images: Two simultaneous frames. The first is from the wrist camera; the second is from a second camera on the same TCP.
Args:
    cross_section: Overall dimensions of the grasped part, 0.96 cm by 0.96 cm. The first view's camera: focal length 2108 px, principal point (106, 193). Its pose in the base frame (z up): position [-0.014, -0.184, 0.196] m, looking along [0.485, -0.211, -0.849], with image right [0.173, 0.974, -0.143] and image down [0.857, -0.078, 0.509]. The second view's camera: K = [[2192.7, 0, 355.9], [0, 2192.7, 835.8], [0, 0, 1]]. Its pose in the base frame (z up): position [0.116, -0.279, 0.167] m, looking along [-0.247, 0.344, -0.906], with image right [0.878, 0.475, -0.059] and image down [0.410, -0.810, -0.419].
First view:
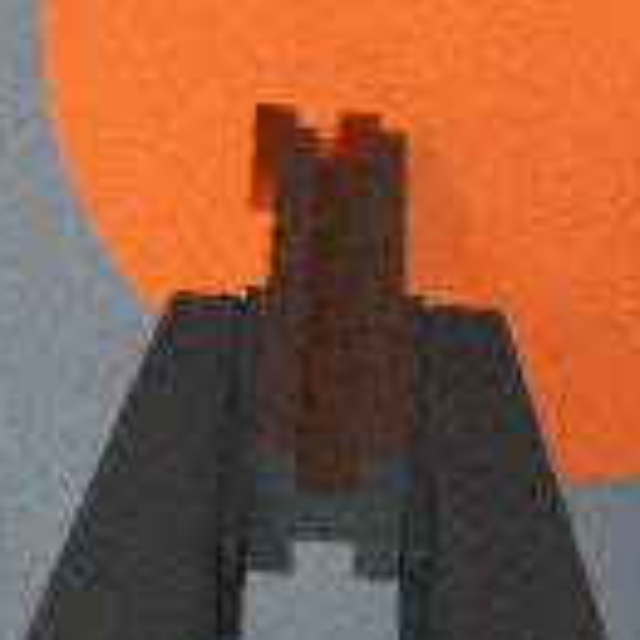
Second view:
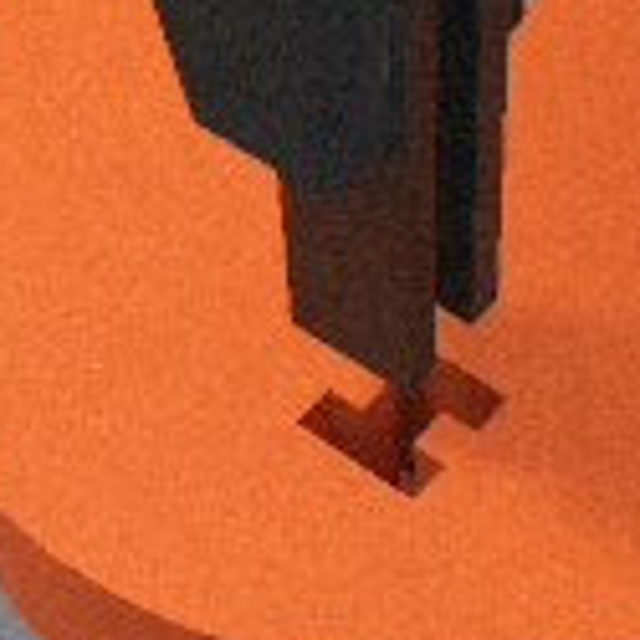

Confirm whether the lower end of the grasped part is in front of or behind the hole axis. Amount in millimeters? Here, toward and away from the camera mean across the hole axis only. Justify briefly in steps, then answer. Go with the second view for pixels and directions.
The second view: tip at (394, 310), hole at (402, 410)
The first view: tip at (341, 181), hole at (314, 162)
Let g be the gap along the axis, d the offset away from the second view's camera, and s the offset to the right in the second view
s ≈ -0.1 mm
In the second view it looks 6.4 mm out along the axis: 0.59 g + 0.81 d = 6.4
In the first view it looks 1.2 mm out along the axis: 0.5 g - 0.6 d + 0.62 s = 1.2
Solving: g = 6.4 mm, d = 3.2 mm
Answer: Behind, 3.2 mm

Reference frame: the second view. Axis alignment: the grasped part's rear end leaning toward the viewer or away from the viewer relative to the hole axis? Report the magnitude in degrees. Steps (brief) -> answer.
Tip at (394, 310)
10 mm back along its center line: (392, 205)
If it were straight, that would be at (387, 206)
The difference has a component of 1.0 px away from the viewer
At about 12.88 px/mm, that's 1.0 / 12.88 = 0.1 mm
Its rear end leans asin(0.1 / 10) = 1° that way, so its tip points toward the viewer
Answer: Away, 1 degree

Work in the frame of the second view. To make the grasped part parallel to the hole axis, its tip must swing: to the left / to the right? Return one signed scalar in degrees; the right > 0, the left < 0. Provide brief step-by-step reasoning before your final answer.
Tip at (394, 310)
10 mm back along its center line: (392, 205)
If it were straight, that would be at (387, 206)
The difference has a component of 4.5 px to the right
At about 16.4 px/mm, that's 4.5 / 16.4 = 0.3 mm
Its rear end leans asin(0.3 / 10) = 2° that way, so its tip points to the left
Answer: +2

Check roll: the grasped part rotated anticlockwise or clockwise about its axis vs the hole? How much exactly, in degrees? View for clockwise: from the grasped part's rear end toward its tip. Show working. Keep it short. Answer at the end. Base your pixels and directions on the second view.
Across its tip, its midline runs from (336, 276) to (454, 346)
Matched to the hole, that would run from (338, 274) to (452, 347)
So it's rolled about 2° anticlockwise
Answer: Anticlockwise, 2 degrees

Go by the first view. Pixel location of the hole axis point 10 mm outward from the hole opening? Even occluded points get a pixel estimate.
(306, 226)

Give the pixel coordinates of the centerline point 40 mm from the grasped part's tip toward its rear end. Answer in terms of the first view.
(325, 512)

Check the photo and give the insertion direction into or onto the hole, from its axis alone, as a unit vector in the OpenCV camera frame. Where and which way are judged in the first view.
[0.14, -0.51, 0.85]

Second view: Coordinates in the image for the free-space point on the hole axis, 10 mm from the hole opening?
(396, 315)

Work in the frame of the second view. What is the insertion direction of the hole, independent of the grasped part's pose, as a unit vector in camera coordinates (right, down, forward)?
[0.06, 0.42, 0.91]

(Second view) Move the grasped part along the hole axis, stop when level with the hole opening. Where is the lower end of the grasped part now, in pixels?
(398, 370)

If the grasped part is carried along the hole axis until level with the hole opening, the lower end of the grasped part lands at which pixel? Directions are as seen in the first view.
(345, 141)

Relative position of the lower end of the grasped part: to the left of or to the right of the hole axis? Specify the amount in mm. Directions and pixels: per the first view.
Right, 2.3 mm

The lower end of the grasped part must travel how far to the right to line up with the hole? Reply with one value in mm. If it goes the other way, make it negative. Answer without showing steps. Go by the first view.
-2.3
